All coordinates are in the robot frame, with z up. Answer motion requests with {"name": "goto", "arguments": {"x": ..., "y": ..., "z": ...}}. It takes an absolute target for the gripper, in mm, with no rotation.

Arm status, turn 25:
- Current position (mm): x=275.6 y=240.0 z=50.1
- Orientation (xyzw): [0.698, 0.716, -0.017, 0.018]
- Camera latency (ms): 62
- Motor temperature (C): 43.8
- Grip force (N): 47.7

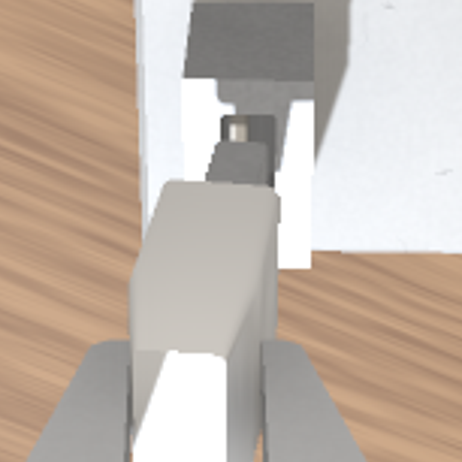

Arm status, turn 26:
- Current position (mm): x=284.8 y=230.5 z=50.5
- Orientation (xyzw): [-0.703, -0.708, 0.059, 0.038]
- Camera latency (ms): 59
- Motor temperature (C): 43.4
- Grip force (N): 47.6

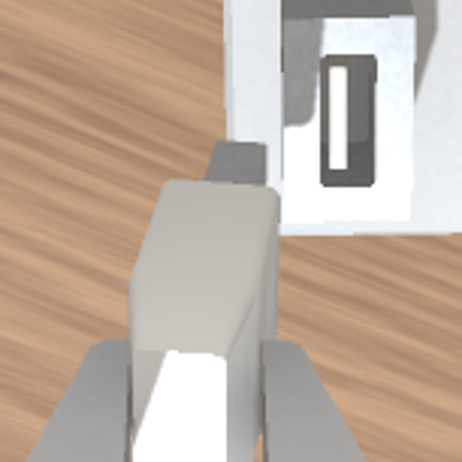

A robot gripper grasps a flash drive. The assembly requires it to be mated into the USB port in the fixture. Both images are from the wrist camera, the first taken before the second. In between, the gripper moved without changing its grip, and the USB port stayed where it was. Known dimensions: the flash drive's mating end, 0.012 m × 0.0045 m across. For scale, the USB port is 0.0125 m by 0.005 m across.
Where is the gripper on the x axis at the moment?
284.8
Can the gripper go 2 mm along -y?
{"name": "goto", "arguments": {"x": 284.8, "y": 228.5, "z": 50.5}}
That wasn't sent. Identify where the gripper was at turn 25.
x=275.6 y=240.0 z=50.1
